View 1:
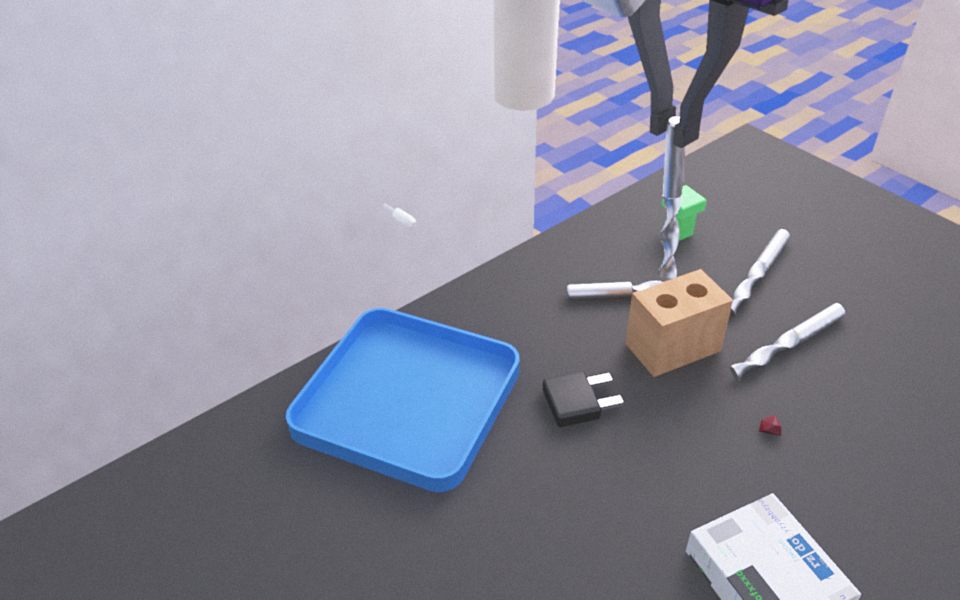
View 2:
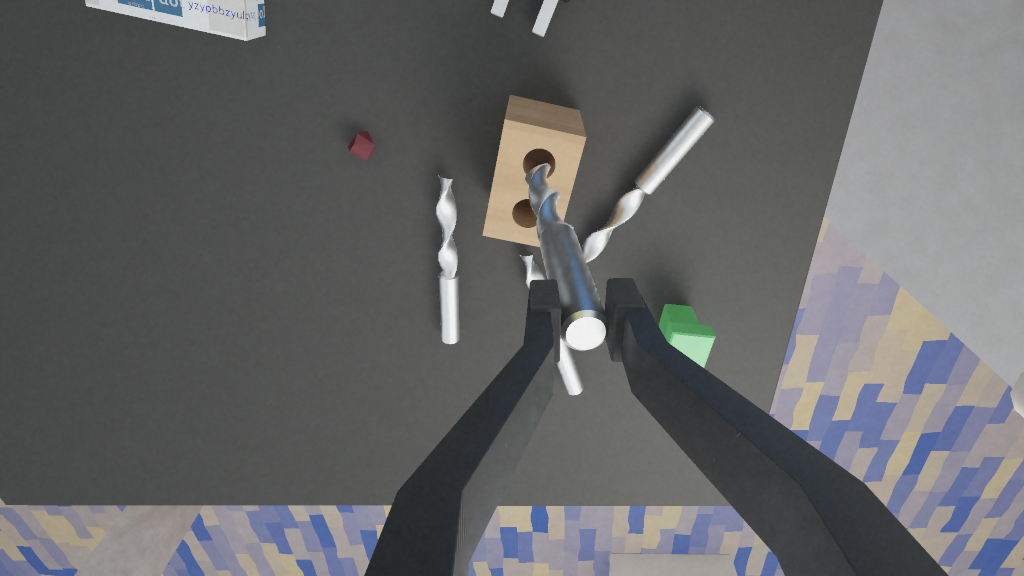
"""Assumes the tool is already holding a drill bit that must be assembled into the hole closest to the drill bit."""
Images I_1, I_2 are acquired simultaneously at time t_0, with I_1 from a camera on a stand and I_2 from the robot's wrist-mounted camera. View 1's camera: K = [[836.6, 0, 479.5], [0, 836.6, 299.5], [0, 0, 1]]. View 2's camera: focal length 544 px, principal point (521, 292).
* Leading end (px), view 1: (667, 275)
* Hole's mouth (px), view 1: (667, 301)
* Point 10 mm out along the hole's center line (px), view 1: (668, 290)
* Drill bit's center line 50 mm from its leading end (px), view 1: (671, 214)
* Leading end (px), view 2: (537, 172)
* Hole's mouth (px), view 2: (539, 164)
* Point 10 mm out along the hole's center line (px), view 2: (539, 171)
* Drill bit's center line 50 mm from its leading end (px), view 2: (552, 221)
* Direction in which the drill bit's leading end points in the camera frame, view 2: [-0.08, -0.53, 0.85]
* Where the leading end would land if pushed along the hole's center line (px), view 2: (537, 153)
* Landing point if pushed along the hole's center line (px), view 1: (662, 304)

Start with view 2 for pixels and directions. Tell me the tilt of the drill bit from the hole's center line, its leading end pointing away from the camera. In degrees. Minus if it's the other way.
-0.3

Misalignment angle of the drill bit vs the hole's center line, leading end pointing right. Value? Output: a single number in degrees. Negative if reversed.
-6.0

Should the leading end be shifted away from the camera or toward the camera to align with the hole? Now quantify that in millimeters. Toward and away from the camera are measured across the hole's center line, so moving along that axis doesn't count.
Away, 5.5 mm

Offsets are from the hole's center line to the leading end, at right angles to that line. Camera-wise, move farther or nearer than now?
Farther

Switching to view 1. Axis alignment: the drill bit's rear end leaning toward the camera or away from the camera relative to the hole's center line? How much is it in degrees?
Away, 3.9°
